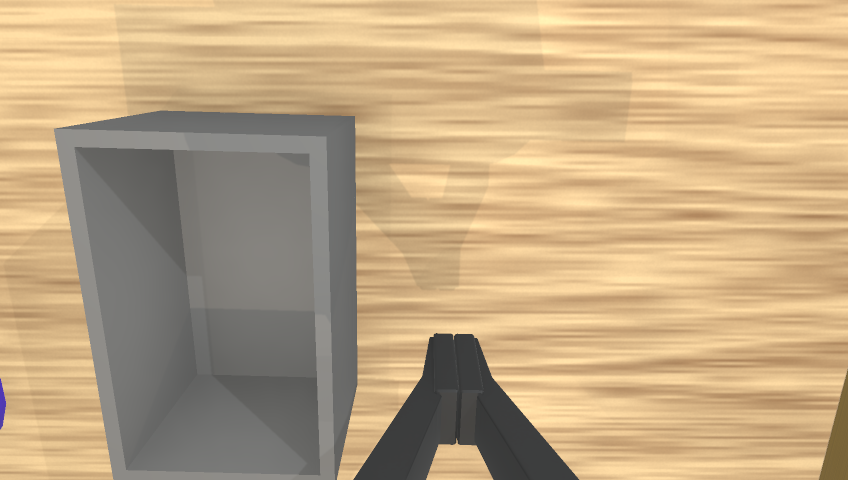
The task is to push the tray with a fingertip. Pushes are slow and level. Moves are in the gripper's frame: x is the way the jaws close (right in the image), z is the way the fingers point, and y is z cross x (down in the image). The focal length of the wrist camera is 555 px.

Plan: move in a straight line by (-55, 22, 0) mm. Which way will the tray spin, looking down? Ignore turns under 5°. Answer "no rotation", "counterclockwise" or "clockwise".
clockwise

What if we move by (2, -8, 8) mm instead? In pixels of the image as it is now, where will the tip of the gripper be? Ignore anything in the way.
(457, 322)

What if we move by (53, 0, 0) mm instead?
(628, 361)
